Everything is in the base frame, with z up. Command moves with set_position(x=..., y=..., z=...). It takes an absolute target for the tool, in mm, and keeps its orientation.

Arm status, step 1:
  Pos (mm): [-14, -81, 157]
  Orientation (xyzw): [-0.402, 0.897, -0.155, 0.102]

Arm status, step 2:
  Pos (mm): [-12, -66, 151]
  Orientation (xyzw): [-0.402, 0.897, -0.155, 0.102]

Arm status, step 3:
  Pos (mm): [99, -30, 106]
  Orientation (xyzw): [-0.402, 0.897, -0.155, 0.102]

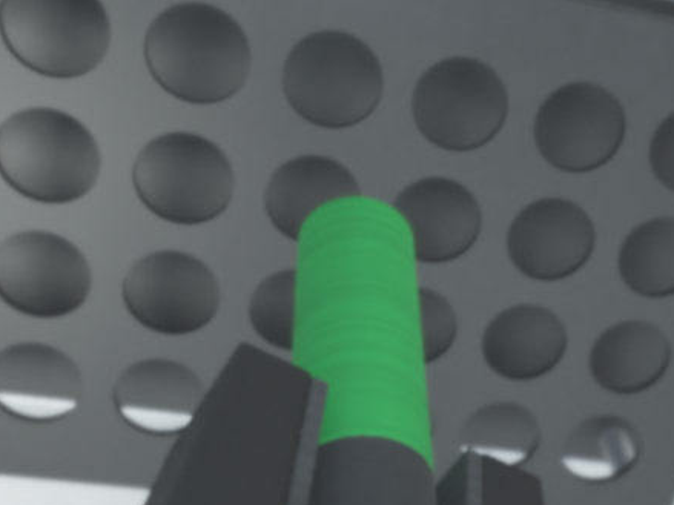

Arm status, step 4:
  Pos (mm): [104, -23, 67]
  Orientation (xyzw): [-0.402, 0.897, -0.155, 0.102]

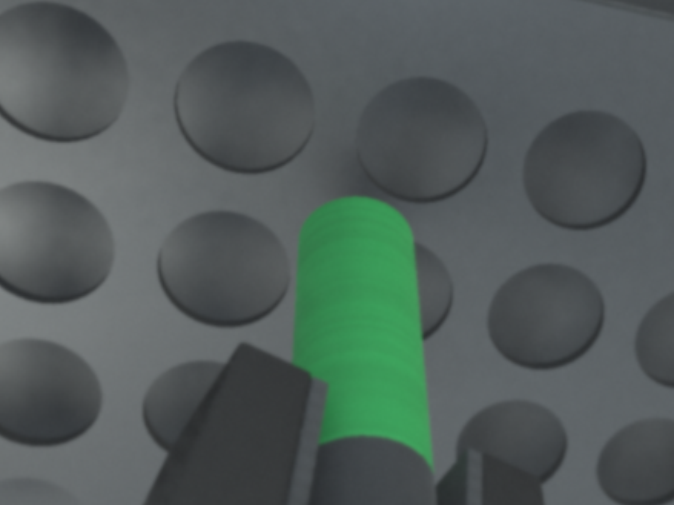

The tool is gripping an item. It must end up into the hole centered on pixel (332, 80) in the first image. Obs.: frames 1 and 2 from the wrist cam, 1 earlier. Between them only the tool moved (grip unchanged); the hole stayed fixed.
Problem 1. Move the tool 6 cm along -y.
set_position(x=104, y=-83, z=67)
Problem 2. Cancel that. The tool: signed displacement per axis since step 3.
[5, 7, -39]
